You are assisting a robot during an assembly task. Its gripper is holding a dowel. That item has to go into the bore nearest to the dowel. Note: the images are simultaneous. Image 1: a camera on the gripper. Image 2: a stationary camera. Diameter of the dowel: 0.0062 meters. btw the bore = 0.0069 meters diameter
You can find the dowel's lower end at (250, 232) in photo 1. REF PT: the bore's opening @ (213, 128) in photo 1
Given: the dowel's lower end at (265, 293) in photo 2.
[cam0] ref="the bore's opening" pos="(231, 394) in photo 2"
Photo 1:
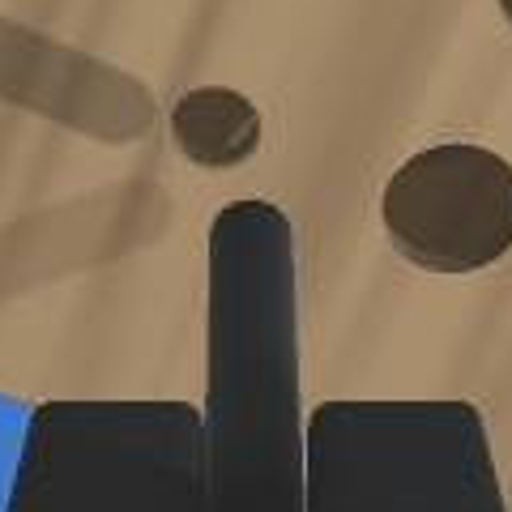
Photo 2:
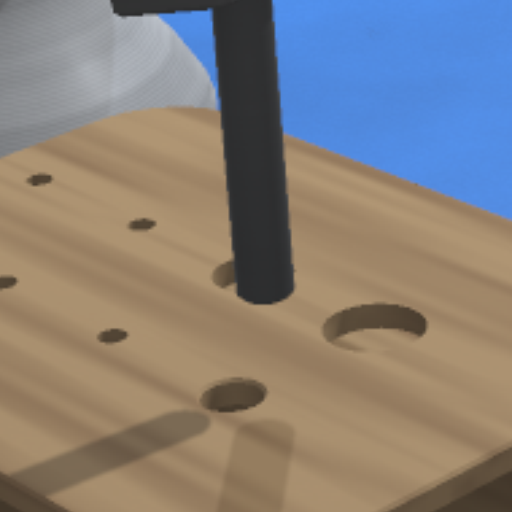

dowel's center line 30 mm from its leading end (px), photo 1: (253, 453)
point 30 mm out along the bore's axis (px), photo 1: (208, 317)
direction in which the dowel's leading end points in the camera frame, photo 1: [-0.01, -0.44, 0.90]
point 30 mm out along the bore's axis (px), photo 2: (208, 135)
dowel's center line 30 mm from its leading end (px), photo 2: (243, 26)
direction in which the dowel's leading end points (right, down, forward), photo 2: [0.07, 0.91, 0.41]
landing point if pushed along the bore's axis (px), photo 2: (273, 387)
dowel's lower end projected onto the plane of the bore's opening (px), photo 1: (250, 167)
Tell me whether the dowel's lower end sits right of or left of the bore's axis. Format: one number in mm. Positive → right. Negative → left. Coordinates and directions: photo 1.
3
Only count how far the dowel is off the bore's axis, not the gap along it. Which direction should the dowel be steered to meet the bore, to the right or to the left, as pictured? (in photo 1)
It should be steered to the left.
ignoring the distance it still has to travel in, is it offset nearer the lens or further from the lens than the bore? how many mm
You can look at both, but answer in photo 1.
further from the lens, 3 mm
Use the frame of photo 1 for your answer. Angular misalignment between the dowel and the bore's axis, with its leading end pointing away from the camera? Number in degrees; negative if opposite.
0
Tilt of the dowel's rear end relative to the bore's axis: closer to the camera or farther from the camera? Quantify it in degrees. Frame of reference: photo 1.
0 deg
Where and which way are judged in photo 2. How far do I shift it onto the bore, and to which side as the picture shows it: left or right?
4 mm to the left
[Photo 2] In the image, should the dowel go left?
Yes
